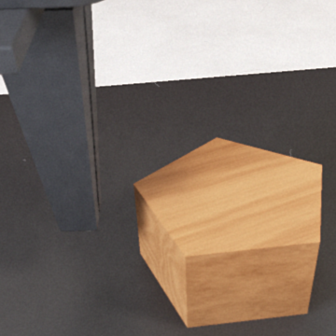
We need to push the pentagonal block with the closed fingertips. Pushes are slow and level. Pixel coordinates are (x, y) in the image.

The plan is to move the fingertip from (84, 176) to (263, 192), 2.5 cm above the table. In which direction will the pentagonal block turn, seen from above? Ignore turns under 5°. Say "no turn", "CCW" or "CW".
CW
